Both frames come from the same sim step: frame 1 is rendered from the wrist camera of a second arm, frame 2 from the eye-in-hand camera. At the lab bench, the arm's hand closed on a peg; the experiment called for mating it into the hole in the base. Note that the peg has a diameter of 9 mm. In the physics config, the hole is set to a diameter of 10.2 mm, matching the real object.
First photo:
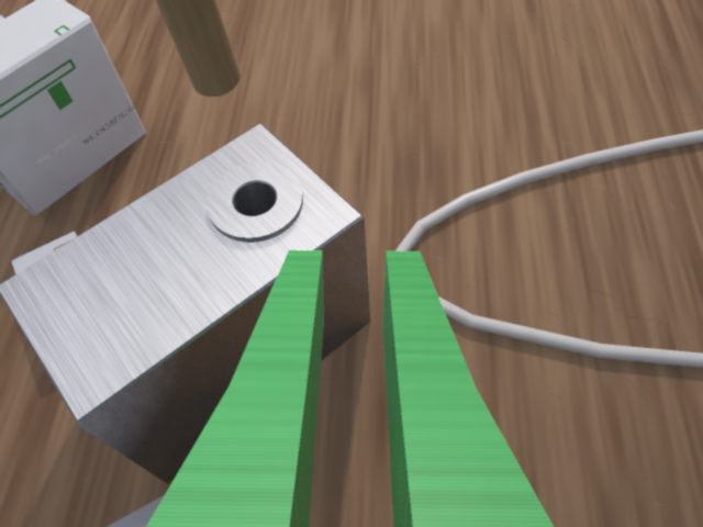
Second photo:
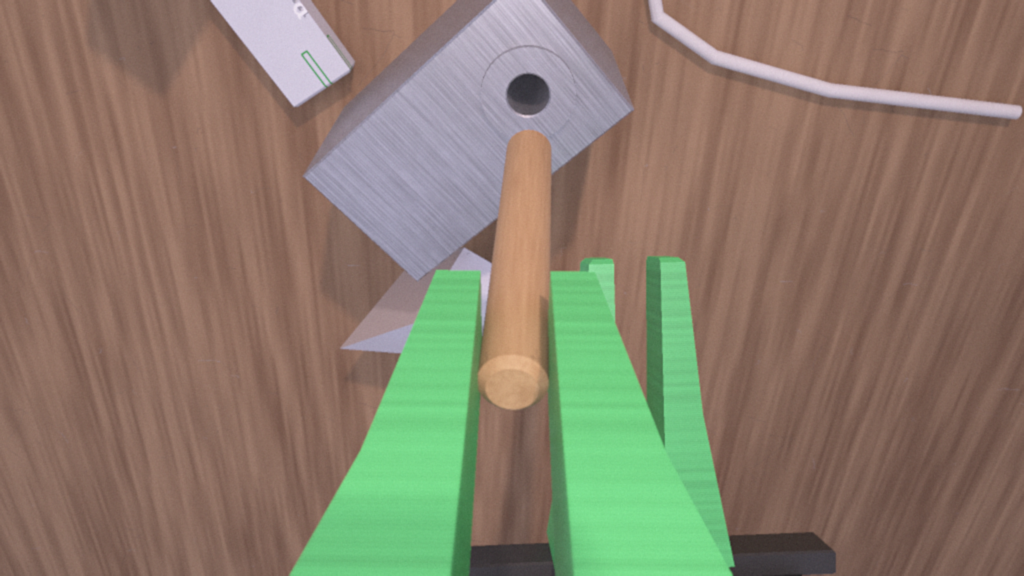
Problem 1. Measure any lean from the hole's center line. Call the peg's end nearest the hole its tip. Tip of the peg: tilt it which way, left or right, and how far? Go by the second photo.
2° to the left
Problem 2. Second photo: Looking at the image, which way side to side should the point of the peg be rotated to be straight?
Left
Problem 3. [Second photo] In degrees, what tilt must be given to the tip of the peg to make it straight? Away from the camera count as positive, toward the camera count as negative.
+2°
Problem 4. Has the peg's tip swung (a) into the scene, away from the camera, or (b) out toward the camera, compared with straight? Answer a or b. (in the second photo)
b
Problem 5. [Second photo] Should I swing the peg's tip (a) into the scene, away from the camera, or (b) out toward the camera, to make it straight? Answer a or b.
a
